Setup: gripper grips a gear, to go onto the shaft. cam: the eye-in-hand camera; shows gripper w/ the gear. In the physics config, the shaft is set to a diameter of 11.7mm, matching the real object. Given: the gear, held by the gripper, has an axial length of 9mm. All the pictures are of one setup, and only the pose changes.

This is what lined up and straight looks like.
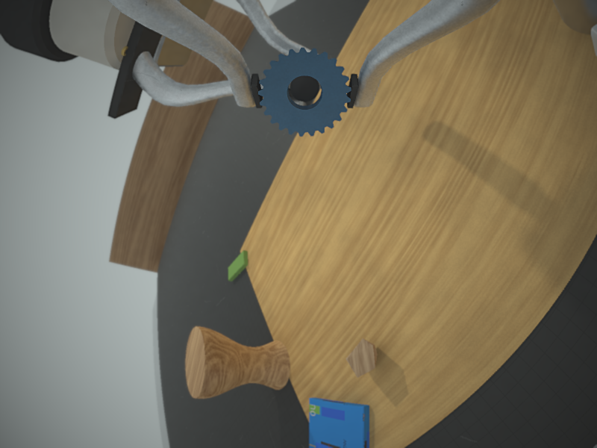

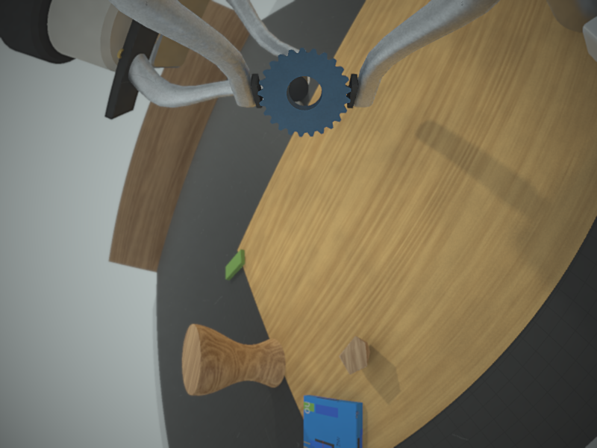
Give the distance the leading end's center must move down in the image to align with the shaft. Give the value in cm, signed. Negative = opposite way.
+0.05

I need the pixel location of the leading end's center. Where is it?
(305, 90)

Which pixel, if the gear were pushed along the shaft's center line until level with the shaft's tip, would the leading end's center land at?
(305, 87)

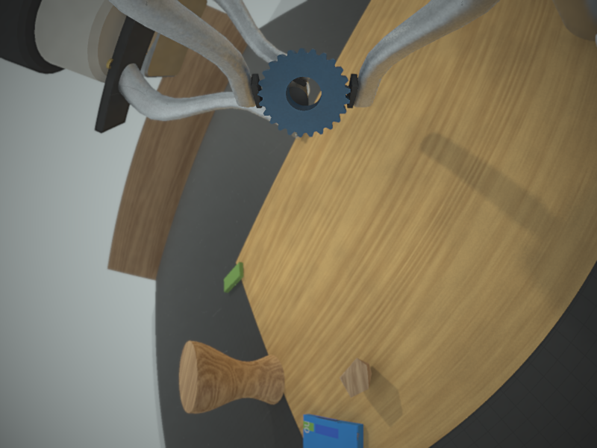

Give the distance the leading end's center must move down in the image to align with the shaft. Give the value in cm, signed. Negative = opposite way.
+0.46

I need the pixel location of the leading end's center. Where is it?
(305, 90)

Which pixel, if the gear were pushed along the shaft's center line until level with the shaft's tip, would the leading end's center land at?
(305, 89)

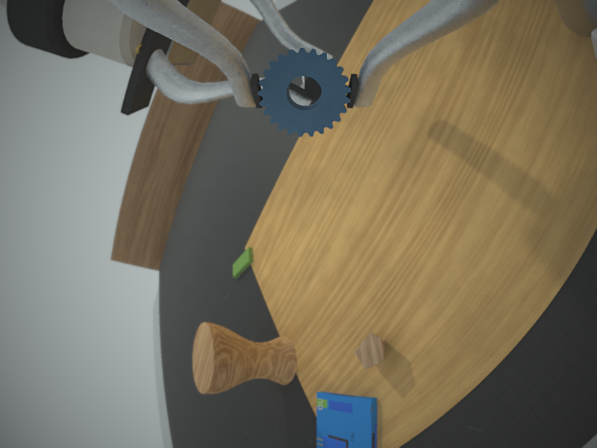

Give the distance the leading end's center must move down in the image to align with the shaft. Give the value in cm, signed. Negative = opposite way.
+0.01

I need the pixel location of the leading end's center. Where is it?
(305, 90)

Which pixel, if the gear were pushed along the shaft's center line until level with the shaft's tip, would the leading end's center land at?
(305, 86)

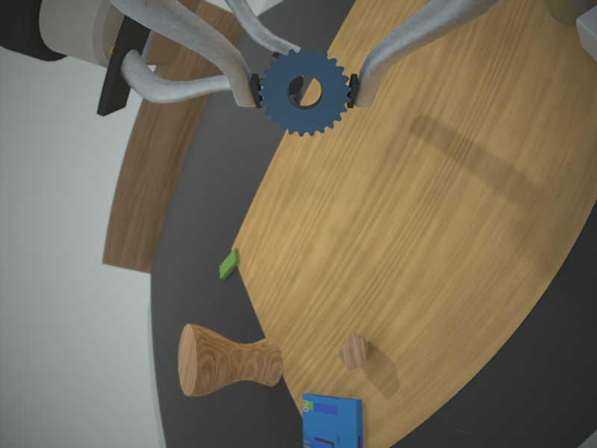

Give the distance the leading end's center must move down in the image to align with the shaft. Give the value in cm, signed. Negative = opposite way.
-0.23

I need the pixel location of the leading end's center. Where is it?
(304, 90)

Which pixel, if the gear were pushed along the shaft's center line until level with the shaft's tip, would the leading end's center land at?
(303, 87)

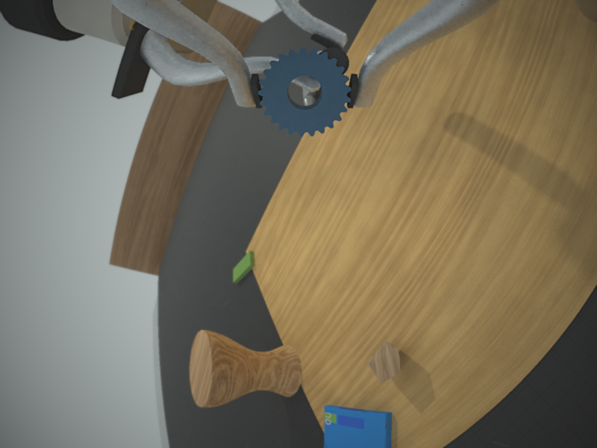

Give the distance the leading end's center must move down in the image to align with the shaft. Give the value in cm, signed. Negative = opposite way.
-1.06

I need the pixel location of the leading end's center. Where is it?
(304, 90)

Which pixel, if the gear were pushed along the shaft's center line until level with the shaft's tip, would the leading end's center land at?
(304, 89)

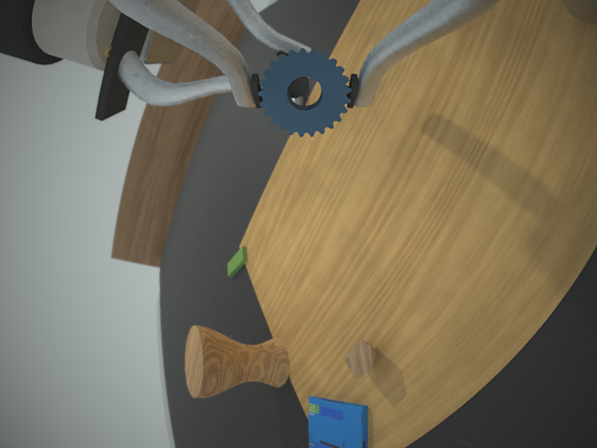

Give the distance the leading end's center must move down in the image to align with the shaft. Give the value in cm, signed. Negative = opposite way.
-0.21

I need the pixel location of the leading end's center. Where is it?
(304, 90)

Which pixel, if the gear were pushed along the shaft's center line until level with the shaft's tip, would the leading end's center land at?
(304, 89)

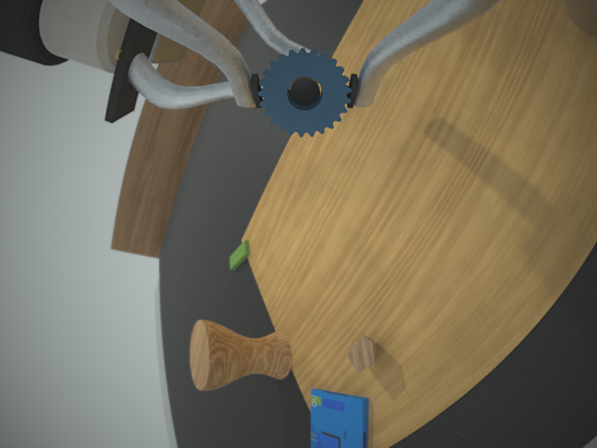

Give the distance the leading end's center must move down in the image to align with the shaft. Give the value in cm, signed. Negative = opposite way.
+0.21

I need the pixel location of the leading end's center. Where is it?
(304, 90)

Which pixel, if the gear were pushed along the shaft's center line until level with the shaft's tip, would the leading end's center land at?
(304, 87)
